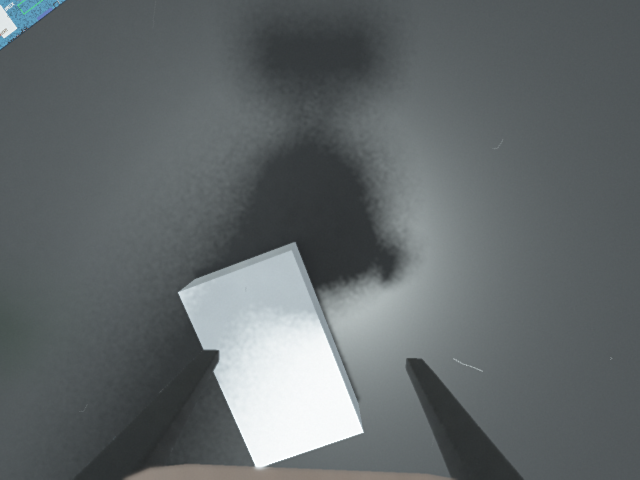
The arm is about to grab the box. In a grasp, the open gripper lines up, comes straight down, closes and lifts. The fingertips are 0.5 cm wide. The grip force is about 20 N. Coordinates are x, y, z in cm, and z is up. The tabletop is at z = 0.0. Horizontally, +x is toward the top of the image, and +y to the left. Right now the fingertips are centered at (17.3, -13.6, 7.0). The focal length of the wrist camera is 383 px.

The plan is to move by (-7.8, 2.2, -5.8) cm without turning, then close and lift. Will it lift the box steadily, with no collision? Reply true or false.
false

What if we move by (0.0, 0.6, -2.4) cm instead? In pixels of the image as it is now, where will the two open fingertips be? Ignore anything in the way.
(220, 330) and (380, 337)

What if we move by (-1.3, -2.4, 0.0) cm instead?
(285, 387) and (469, 395)
